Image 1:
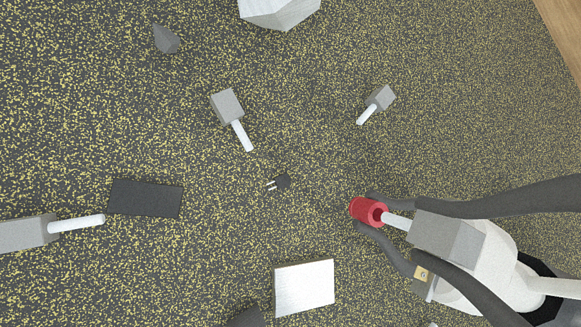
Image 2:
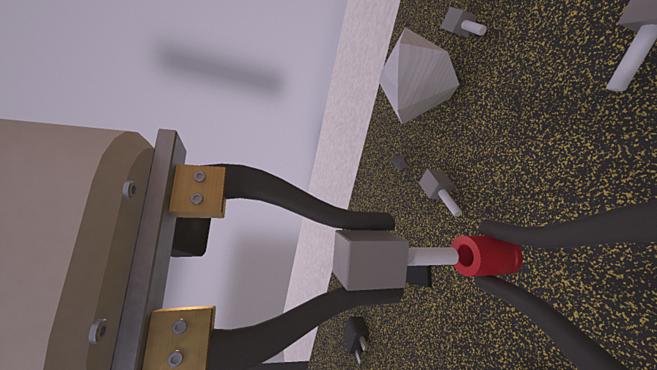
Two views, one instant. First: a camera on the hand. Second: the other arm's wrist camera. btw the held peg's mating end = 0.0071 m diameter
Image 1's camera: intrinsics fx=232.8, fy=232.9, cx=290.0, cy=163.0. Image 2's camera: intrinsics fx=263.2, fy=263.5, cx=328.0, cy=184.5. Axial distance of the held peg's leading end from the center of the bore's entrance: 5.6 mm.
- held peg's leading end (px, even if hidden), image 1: (384, 216)
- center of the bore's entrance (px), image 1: (378, 214)
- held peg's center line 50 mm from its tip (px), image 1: (465, 245)
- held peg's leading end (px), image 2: (453, 255)
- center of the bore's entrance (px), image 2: (464, 255)
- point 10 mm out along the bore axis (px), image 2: (445, 255)
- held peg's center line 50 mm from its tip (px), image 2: (343, 257)
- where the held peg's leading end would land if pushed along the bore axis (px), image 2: (464, 255)
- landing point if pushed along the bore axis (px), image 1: (378, 214)
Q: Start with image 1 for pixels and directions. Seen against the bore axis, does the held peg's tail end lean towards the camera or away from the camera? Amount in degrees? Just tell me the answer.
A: 0 degrees
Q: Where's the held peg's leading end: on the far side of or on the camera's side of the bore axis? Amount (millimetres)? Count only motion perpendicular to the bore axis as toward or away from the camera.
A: 0 mm
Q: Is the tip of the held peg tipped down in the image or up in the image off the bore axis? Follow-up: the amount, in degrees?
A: 0 degrees
